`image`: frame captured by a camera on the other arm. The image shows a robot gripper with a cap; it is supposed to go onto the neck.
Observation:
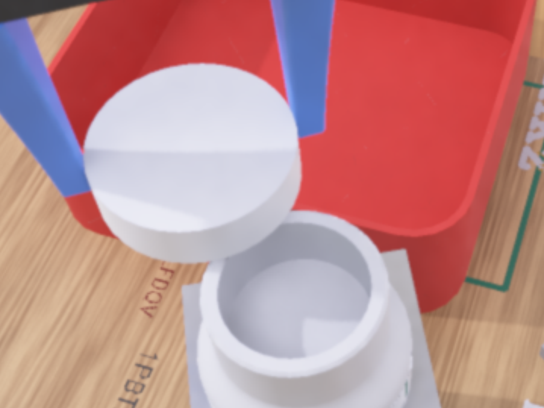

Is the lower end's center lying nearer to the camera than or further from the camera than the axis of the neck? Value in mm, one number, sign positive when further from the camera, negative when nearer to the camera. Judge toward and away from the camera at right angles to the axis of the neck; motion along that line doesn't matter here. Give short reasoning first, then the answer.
Lower end at x=200, y=177, neck at x=294, y=287
Gap along the axis ≈ 1.7 mm
Pushed straight on, it lands at x=201, y=181
Its miss has a component of 125.4 px further from the camera
Scale that way ≈ 3.88 px/mm
Offset = 125.4 / 3.88 = 32.3 mm
=> 32.3
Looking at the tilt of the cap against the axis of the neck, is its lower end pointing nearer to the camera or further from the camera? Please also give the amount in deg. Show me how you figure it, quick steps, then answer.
If it were straight, the cap would be seen about 37° from end-on
It's seen about 37° from end-on
Its tail end leans 37 - 37 = 0°
=> 0°
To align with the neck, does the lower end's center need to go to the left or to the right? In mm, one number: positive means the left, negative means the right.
-13.8
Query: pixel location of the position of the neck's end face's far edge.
x=274, y=214
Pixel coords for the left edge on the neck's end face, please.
x=204, y=311
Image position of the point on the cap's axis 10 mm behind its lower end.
x=193, y=149
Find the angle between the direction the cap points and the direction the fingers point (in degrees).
1
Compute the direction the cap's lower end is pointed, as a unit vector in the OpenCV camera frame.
[-0.02, 0.57, 0.82]
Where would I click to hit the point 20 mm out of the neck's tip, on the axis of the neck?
x=284, y=237
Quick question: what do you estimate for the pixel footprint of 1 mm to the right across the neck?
4.8
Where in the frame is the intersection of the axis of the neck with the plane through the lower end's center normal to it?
x=293, y=283
